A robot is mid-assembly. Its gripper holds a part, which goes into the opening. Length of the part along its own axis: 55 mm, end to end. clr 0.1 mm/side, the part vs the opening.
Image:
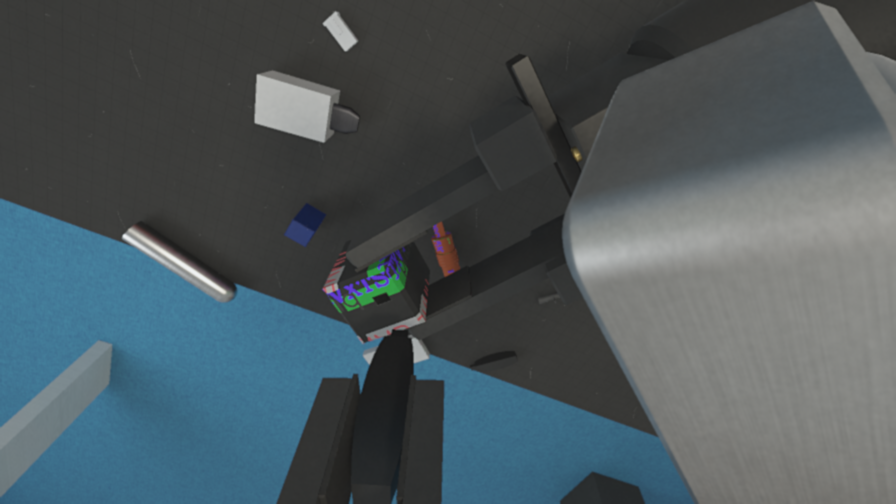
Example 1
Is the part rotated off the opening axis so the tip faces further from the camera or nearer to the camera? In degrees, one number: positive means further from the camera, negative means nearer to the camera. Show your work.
Tip at [400, 333]
50 mm back along its center line: [374, 475]
If it were straight, that would be at [375, 476]
The difference has a component of 0.7 px nearer to the camera
At about 2.54 px/mm, that's 0.7 / 2.54 = 0.3 mm
Its tail end leans asin(0.3 / 50) = 0° that way
Answer: 0
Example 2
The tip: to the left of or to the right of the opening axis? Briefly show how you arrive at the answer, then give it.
Tip at [400, 333], opening at [381, 298]
Gap along the axis ≈ 18.0 mm
Pushed straight in, it lands at [405, 302]
Its miss has a component of 23.9 px to the right
Scale that way ≈ 2.65 px/mm
Offset = 23.9 / 2.65 = 9.0 mm
Answer: right
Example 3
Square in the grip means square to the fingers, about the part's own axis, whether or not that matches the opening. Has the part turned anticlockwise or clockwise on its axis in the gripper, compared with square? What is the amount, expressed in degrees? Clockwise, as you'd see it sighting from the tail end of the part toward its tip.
clockwise, 3 degrees
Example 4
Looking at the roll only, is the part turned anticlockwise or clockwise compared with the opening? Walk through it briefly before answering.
Across its tip, its midline runs from [391, 333] to [408, 334]
Matched to the opening, that would run from [392, 336] to [407, 331]
So it's rolled about 29° clockwise
Answer: clockwise
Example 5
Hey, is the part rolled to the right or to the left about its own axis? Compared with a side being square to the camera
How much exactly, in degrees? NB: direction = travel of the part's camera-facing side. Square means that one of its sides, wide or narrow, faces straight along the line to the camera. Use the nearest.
left, 7 degrees
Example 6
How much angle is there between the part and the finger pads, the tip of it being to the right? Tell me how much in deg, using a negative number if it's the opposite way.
0
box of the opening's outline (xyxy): [372, 292, 391, 305]
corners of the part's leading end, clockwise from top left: [391, 328], [408, 329], [408, 338], [391, 337]
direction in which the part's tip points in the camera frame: [0.02, -0.49, 0.87]
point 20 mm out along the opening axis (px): [372, 334]
